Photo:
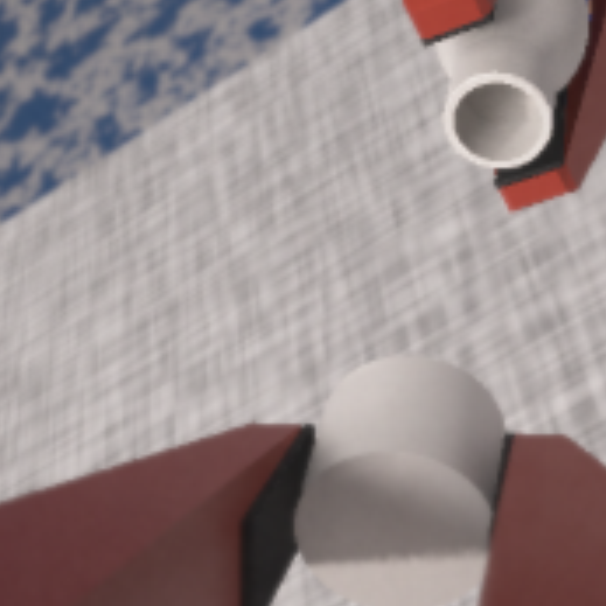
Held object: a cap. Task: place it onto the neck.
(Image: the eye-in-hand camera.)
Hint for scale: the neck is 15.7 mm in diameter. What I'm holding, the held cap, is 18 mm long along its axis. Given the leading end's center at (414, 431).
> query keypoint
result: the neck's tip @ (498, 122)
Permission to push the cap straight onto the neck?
Not yet. Tilt the cap's rear end 7° away from the camera, pivoting on its leading end. Move the cap 4.5 mm right and 4.6 mm towards the camera. Then push it straight on.
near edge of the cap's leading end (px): (425, 355)
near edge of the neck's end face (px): (505, 74)
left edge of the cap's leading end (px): (322, 418)
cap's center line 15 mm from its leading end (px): (398, 517)
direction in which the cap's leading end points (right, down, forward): [0.05, -0.49, 0.87]
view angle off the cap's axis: 36°
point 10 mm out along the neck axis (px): (493, 158)
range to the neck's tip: 21.0 cm
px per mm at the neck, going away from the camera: 6.1
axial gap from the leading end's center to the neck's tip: 62.2 mm
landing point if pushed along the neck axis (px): (462, 145)
